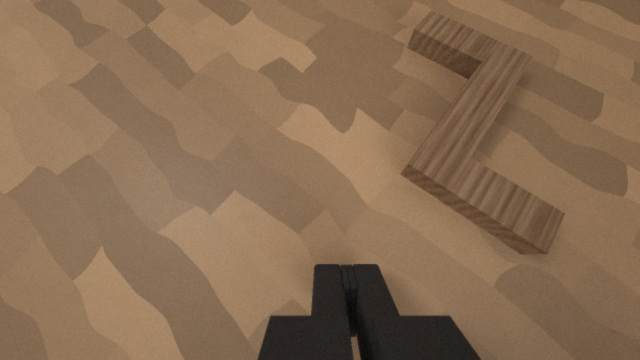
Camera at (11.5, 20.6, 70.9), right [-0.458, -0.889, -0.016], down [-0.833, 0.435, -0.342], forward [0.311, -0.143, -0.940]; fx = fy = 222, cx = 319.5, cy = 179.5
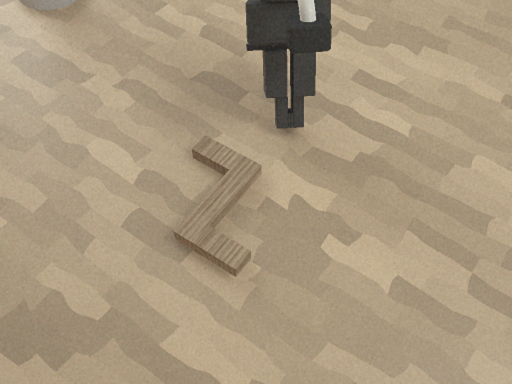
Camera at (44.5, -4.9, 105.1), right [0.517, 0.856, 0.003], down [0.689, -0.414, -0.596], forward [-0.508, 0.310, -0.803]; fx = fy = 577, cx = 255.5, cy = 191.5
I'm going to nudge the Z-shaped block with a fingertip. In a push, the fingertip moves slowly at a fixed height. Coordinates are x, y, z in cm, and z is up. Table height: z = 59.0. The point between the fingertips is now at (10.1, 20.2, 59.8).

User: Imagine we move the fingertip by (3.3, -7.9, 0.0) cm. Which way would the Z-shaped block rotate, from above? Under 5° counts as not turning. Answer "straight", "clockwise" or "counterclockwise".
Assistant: straight
